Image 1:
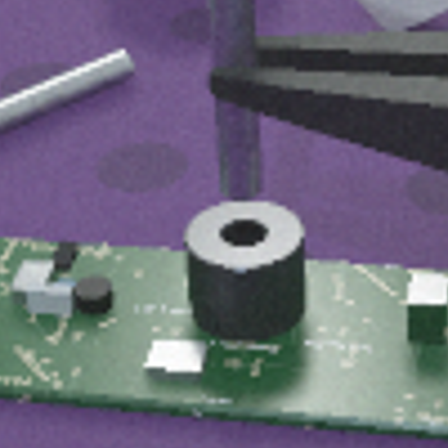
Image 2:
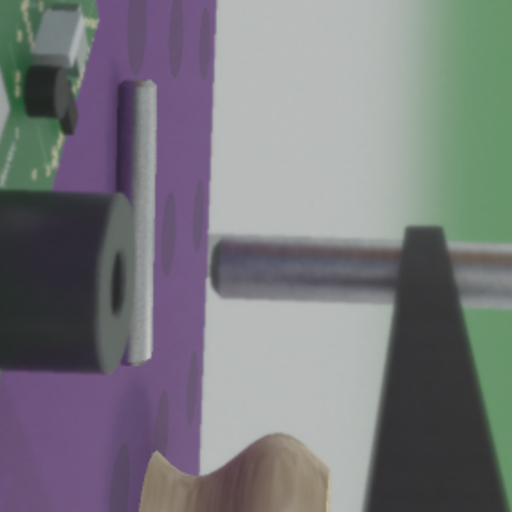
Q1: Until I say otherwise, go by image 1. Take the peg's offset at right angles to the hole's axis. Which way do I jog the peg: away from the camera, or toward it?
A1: away
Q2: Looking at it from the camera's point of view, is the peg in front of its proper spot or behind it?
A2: front
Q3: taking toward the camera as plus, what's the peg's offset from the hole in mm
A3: +5.3 mm
